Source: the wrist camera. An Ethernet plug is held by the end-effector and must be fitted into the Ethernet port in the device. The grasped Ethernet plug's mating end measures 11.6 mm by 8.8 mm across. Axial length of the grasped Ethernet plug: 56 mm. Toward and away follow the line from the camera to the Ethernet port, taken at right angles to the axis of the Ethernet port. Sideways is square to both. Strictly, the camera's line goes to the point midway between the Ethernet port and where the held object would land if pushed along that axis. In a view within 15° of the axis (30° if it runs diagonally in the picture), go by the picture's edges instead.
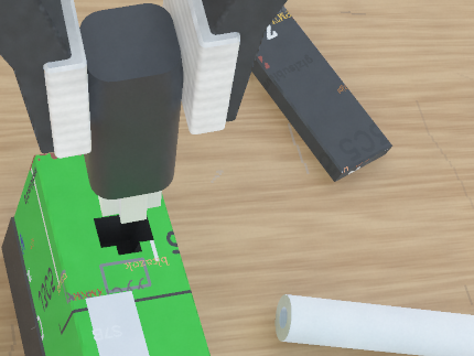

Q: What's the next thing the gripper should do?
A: Tilt the Ethernet plug's tail end 11 degrees to the right and 8 degrees away from the viewer, pivoting on its leading end. Roll it 3 degrees anticlockwise, as seen from its tail end. Move the Ethernet plug 2.3 mm to the right and 2.9 mm away from the viewer. Then push it straight in.
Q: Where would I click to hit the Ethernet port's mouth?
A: (123, 229)
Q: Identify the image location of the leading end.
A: (128, 196)
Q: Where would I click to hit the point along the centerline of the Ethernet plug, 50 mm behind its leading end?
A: (129, 63)
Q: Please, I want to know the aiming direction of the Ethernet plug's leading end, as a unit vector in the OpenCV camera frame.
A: [-0.03, 0.46, 0.89]
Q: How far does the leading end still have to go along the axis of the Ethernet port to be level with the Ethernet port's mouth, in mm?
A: 18.1 mm
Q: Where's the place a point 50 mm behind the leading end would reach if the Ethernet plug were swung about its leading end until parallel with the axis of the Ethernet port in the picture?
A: (201, 54)
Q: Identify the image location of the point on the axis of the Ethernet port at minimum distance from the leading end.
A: (144, 190)
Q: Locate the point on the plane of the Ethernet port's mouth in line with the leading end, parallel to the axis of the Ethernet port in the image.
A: (108, 235)
